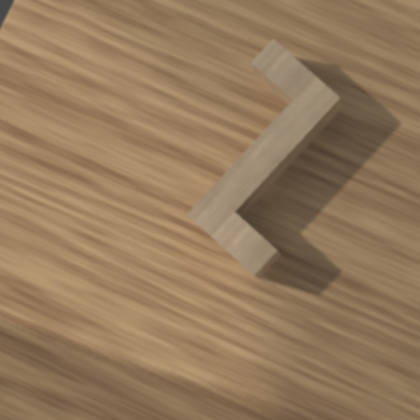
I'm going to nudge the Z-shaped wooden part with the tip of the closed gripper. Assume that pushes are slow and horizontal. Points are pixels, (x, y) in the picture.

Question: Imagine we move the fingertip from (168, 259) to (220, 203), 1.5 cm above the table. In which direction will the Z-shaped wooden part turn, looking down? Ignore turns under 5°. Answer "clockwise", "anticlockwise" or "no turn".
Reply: no turn
